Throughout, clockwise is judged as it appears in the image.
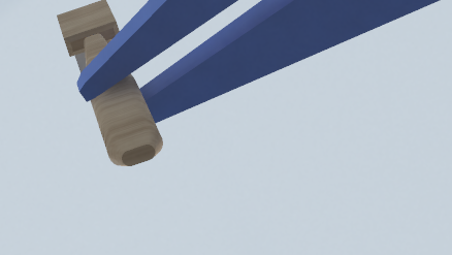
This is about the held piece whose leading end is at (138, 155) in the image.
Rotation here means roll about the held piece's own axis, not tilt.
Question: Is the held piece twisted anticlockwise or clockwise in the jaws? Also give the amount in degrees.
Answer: clockwise, 17 degrees
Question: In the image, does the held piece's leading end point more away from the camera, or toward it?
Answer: toward
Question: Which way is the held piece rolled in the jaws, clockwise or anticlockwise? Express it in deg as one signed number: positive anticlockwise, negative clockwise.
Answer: -17
